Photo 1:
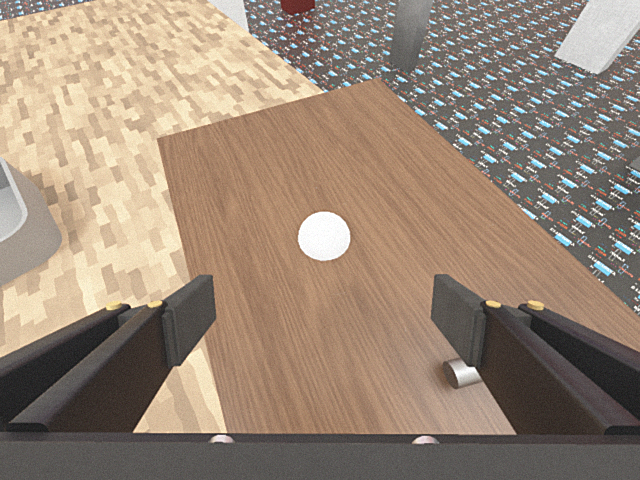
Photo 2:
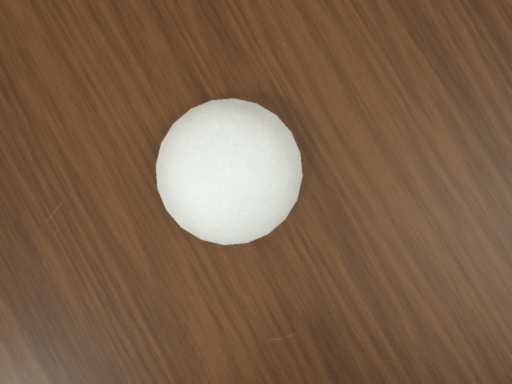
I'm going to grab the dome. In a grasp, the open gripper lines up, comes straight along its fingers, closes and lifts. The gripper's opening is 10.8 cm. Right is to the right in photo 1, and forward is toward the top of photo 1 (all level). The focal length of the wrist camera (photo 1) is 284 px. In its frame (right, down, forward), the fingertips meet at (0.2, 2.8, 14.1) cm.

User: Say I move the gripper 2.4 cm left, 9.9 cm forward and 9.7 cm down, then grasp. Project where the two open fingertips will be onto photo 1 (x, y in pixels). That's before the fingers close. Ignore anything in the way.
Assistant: (242, 237) and (353, 237)

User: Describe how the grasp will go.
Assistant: It slips out as the fingers close.

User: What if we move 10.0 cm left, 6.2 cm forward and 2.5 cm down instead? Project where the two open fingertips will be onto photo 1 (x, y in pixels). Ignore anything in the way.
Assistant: (100, 226) and (256, 225)

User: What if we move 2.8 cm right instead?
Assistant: (271, 296) and (489, 296)

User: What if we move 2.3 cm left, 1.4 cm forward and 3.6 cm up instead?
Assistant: (140, 234) and (398, 234)

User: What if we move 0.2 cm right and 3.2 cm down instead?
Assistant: (235, 316) and (418, 317)
